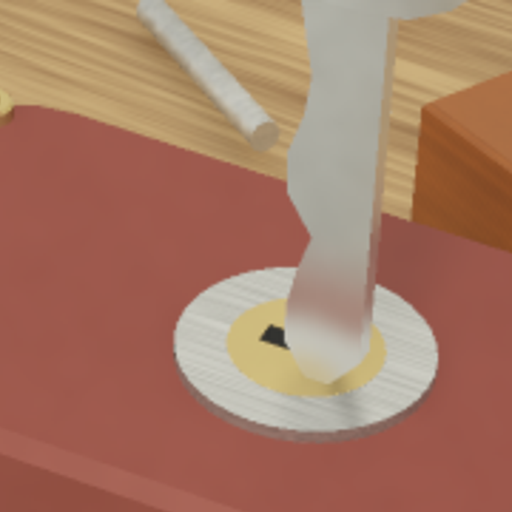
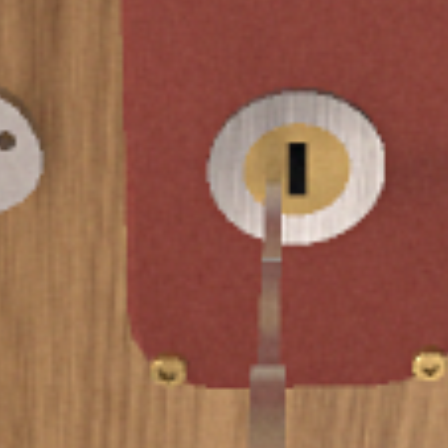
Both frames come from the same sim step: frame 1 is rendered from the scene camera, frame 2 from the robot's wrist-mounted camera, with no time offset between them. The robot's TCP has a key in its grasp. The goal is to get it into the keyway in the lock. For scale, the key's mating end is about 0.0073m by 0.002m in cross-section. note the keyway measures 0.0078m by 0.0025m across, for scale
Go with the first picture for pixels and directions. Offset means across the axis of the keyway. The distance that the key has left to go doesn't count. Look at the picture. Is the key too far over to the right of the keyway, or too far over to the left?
right
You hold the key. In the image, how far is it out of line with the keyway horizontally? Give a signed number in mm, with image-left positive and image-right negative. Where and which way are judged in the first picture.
-1.3 mm
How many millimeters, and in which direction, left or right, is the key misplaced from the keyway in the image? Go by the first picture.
1.3 mm, right
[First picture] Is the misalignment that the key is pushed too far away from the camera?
No
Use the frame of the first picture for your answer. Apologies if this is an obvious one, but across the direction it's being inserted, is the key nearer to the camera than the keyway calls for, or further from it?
nearer
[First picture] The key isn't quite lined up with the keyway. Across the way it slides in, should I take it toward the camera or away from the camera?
away
